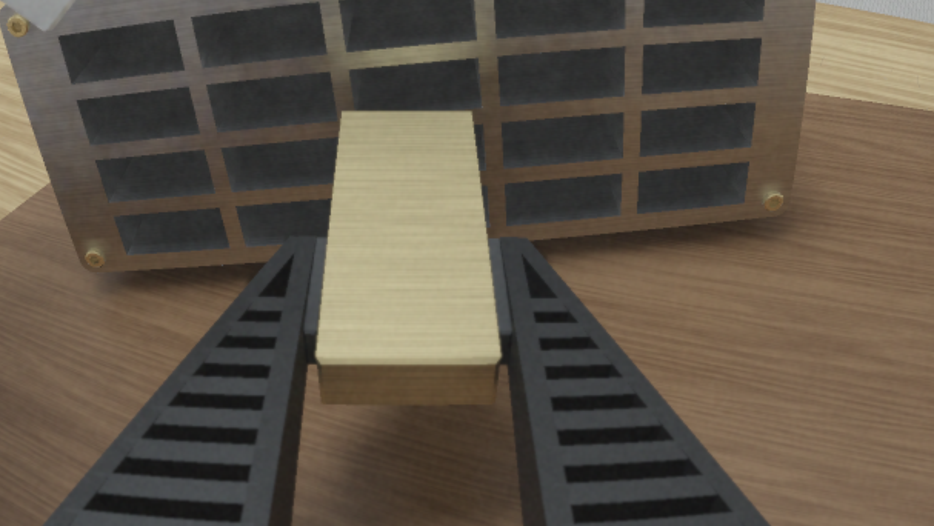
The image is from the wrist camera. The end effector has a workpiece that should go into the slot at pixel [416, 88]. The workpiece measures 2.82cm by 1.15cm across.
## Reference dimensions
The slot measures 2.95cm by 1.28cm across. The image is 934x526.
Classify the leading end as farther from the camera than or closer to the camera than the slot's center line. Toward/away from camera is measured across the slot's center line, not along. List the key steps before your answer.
Leading end at [406, 131], slot at [416, 88]
Gap along the axis ≈ 10.0 mm
Pushed straight in, it lands at [406, 110]
Its miss has a component of 21.9 px farther from the camera
Scale that way ≈ 3.87 px/mm
Offset = 21.9 / 3.87 = 5.7 mm
=> Farther
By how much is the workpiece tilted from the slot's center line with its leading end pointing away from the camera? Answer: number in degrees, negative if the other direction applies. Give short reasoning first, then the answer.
If it were straight, the workpiece would be seen about 29° from end-on
It's seen about 33° from end-on
Its rear end leans 33 - 29 = 4° farther from the camera, so its leading end points closer to the camera
=> -4
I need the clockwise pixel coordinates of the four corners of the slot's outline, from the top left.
[348, 69], [478, 57], [482, 108], [356, 119]
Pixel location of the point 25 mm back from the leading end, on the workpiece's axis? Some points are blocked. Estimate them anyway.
[407, 200]
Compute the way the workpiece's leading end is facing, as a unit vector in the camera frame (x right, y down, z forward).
[-0.01, -0.58, 0.81]
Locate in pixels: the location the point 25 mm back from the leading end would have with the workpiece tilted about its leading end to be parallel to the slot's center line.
[405, 192]
